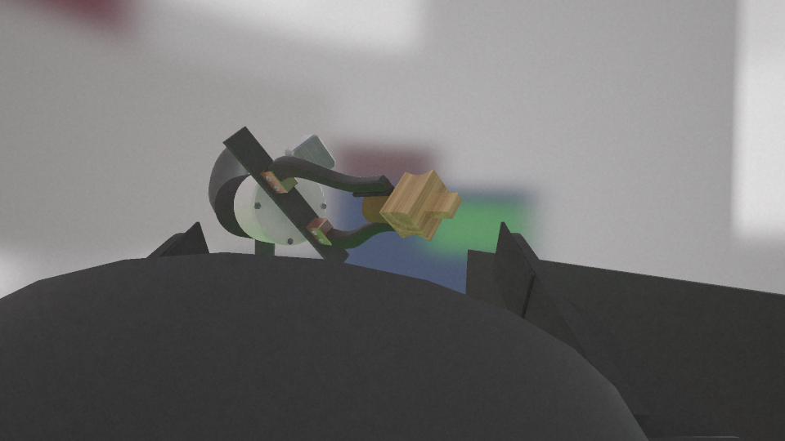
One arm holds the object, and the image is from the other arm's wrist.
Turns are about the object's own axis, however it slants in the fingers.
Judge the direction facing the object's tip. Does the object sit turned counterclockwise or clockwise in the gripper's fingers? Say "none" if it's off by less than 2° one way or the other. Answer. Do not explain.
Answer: counterclockwise
